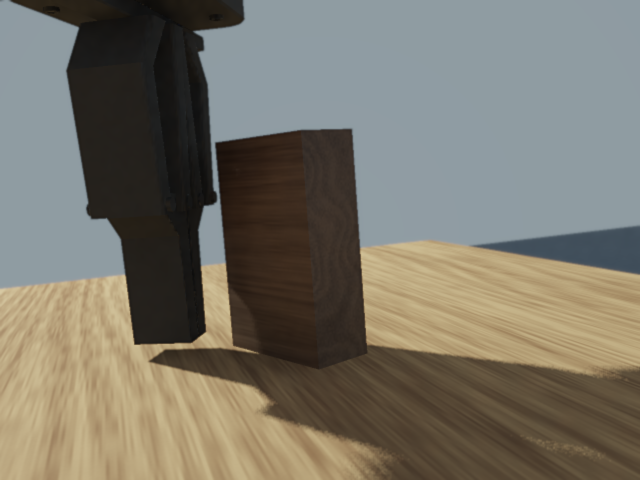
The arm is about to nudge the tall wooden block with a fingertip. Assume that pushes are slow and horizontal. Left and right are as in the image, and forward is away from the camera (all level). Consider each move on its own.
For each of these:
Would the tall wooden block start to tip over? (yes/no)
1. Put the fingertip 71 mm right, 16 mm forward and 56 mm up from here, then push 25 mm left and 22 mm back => yes
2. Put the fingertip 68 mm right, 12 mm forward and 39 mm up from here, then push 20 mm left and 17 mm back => yes
